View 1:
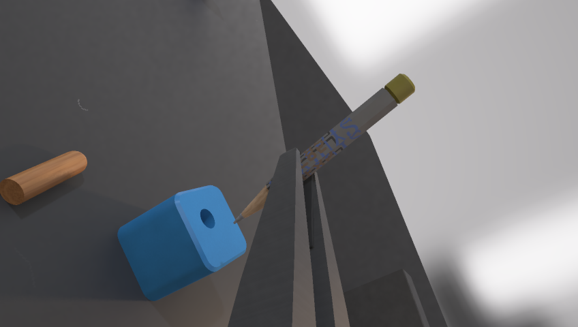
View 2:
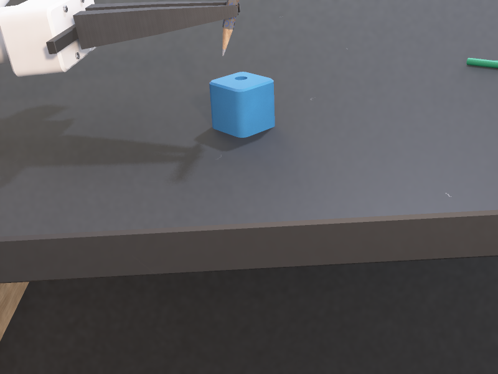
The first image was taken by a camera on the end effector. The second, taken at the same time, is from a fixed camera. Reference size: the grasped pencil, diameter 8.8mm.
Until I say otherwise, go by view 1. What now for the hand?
Tilt the grasped pencil's tail end 10.3° toward the bottom of the picture and 9.4° toward the viewer, pivoting on its leading end. Move the grasped pencil 6.9 mm toward the top of the picture and 10.6 mm away from the viewer. Then guide it straight in.
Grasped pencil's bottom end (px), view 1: (233, 223)
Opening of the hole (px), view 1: (207, 218)
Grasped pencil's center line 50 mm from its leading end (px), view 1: (331, 144)
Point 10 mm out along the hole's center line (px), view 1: (225, 208)
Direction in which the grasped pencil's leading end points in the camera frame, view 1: [-0.76, 0.63, 0.16]
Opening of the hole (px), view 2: (241, 78)
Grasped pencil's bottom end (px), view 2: (222, 55)
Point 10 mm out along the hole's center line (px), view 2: (240, 64)
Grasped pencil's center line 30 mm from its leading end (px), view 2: (230, 14)
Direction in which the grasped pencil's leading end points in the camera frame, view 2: [-0.20, 0.89, 0.41]
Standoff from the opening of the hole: 16.6 mm
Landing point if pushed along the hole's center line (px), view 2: (224, 78)
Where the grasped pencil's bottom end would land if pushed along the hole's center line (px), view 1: (202, 239)
